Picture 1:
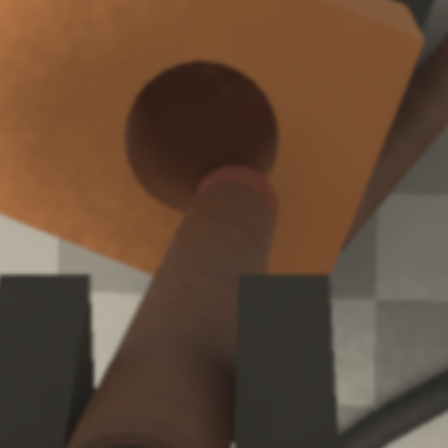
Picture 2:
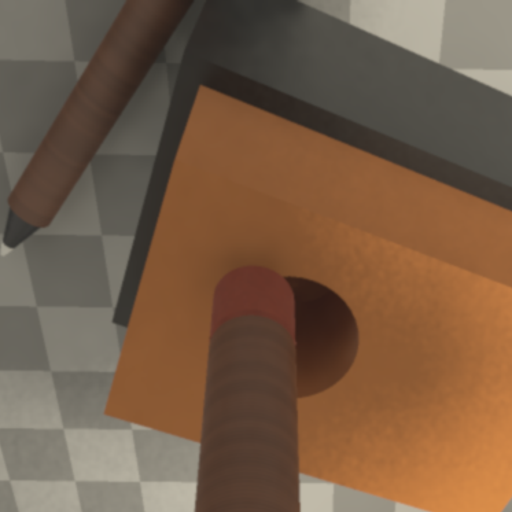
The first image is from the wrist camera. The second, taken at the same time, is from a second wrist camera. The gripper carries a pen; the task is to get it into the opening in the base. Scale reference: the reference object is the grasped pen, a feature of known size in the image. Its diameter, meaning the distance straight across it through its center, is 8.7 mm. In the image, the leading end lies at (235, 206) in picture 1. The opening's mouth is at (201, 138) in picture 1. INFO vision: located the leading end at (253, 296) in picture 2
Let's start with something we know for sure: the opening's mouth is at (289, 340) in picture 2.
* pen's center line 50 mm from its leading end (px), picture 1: (195, 326)
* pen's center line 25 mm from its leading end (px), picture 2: (249, 452)
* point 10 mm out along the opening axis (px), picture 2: (287, 388)
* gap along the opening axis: 1.9 mm
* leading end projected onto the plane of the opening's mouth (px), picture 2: (254, 287)
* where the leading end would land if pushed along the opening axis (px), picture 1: (236, 202)
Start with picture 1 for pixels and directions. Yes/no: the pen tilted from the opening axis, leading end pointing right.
yes
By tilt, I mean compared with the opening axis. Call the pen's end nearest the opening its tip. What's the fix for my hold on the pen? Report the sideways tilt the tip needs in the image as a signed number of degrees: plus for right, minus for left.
-2°
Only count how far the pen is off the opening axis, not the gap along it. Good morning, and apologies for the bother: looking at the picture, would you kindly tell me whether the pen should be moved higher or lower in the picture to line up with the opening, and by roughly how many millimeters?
Higher, by 6.7 mm
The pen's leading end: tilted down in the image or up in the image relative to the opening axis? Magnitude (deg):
down, 5 deg
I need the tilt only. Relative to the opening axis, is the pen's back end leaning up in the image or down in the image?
up
